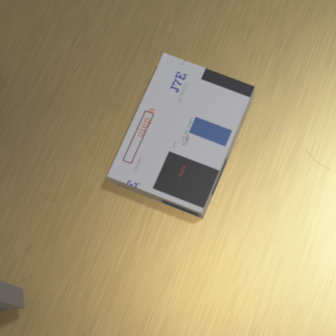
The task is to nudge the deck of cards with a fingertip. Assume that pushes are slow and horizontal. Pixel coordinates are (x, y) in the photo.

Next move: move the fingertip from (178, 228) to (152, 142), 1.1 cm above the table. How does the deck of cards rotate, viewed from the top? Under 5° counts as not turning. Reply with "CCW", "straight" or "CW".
CW

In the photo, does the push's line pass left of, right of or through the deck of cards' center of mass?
Left of it

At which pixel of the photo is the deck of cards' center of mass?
(183, 134)

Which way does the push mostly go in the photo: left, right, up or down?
up
